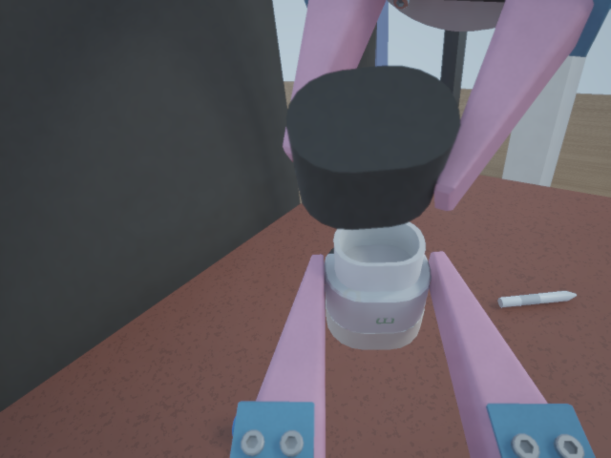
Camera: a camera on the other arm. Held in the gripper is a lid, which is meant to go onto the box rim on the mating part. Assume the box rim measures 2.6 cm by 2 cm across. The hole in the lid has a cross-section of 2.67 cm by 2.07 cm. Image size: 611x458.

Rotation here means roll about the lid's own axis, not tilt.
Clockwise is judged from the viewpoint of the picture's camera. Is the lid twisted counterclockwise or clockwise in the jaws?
Counterclockwise
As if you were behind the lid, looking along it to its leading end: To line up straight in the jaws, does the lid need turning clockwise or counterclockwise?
Clockwise
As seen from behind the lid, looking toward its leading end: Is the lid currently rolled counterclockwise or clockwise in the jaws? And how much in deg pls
Counterclockwise, 29.8°
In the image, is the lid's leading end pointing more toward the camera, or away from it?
Away
